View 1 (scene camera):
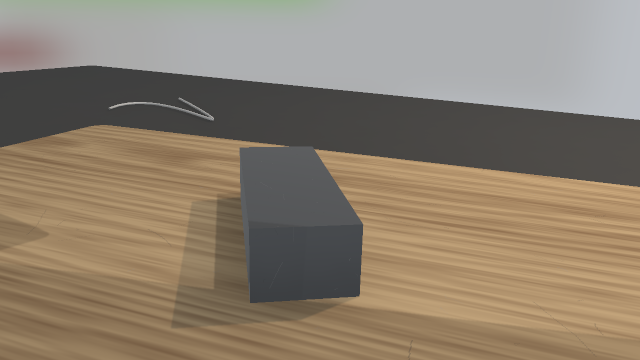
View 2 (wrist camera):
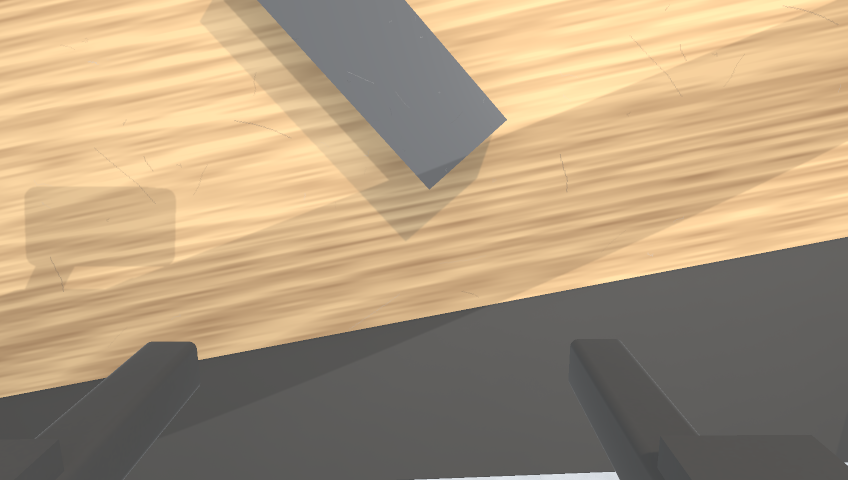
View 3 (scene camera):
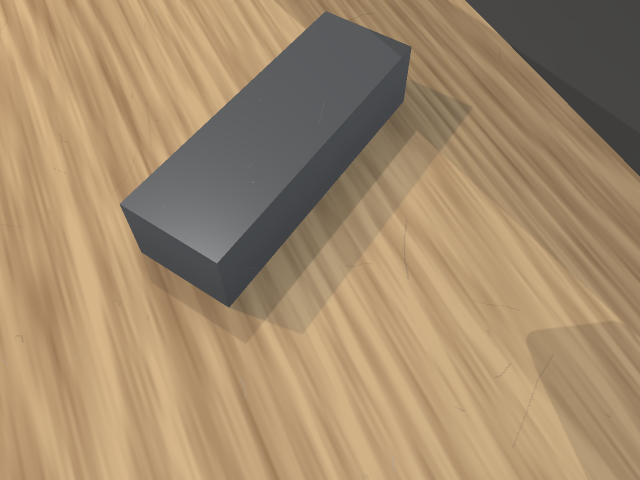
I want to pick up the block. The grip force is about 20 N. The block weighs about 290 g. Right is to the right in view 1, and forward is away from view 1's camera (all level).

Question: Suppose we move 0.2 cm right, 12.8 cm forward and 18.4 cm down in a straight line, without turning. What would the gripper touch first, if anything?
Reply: The block
